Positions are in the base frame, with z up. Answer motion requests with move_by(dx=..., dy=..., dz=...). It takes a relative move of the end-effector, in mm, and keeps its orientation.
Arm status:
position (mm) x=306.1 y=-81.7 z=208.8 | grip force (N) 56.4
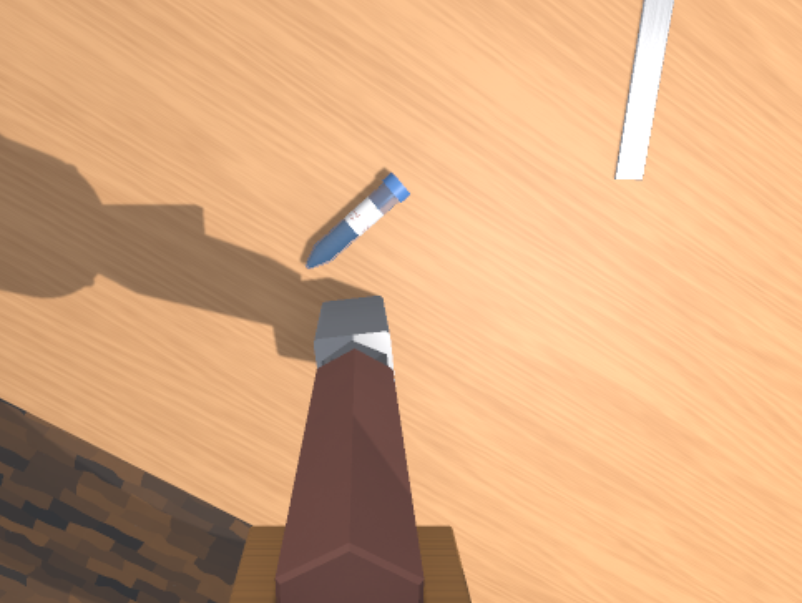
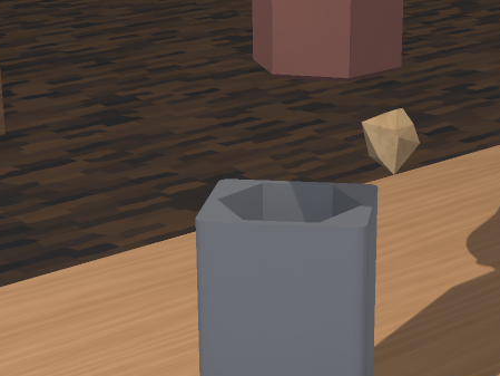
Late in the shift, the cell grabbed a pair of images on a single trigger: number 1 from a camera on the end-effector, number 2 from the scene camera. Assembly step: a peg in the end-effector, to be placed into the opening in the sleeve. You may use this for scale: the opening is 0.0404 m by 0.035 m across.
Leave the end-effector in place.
move_by(dx=0.0, dy=0.0, dz=0.0)
